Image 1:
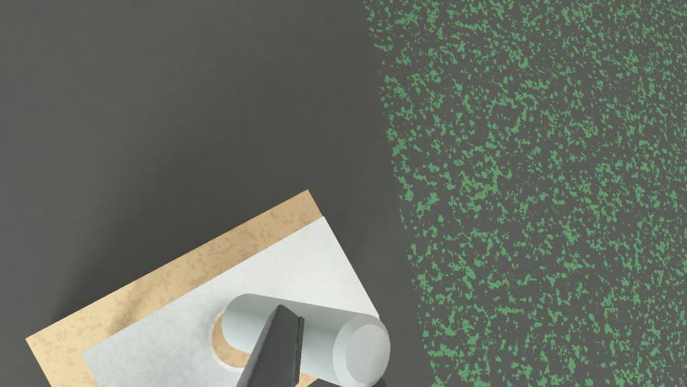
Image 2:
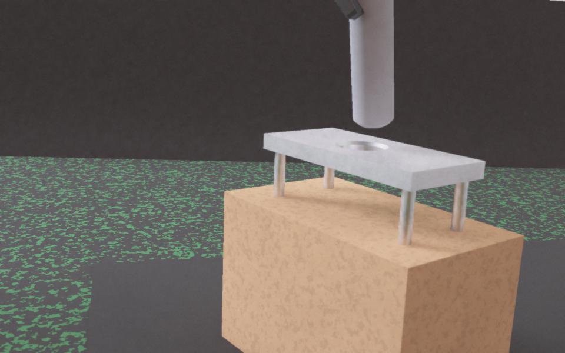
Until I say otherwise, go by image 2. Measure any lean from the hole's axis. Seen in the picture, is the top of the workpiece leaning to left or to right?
left
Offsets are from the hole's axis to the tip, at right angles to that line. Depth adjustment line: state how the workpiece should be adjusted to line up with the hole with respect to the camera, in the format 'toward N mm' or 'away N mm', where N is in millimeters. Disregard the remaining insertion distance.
toward 3 mm
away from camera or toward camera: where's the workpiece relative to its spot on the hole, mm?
away from camera, 3 mm
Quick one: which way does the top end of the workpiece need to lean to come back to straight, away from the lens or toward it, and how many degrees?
Away from the lens, 16°
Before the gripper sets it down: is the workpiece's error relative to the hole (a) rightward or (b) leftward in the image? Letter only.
a
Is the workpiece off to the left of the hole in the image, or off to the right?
It's off to the right.
